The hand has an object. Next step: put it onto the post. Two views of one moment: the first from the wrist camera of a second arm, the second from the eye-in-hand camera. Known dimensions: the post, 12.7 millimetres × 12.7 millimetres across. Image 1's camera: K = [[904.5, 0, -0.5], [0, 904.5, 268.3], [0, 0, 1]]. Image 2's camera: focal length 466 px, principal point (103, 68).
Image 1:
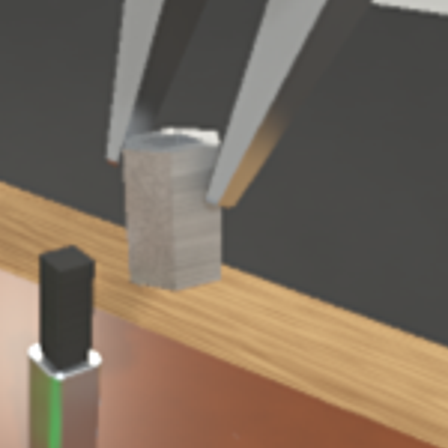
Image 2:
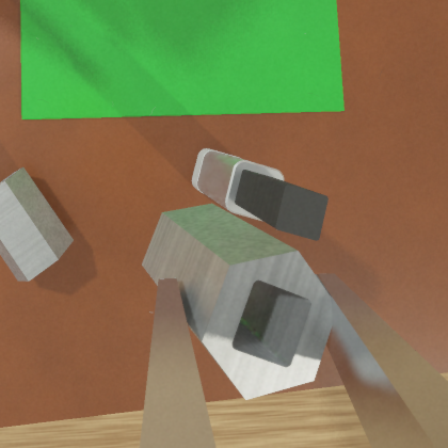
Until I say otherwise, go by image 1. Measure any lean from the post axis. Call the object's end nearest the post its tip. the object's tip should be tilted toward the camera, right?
no
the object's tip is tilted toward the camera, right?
yes
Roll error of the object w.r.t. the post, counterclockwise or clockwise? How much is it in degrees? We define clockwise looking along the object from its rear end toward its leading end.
Clockwise, 7.2°
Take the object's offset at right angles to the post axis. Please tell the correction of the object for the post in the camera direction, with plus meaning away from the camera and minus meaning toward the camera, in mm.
+11.8 mm
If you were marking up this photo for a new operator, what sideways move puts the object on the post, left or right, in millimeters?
Left, 31.1 mm
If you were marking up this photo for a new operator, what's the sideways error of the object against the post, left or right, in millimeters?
Right, 31.1 mm
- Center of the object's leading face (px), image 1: (174, 272)
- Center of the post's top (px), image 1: (67, 257)
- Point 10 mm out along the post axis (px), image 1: (67, 227)
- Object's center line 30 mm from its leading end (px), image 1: (171, 168)
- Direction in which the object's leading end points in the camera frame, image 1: [0.10, 0.93, 0.34]
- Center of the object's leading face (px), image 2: (192, 253)
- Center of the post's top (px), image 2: (302, 212)
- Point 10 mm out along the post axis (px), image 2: (320, 221)
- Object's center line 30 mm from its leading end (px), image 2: (250, 304)
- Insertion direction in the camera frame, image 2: [-0.04, 0.09, 0.99]
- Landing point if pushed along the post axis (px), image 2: (189, 250)
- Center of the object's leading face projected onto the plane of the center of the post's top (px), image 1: (173, 283)
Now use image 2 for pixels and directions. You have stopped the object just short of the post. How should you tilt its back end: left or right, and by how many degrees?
Left, 9.6°
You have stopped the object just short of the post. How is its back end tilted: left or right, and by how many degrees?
Right, 9.6°
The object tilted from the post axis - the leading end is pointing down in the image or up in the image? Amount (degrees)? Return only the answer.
Up, 2.7°
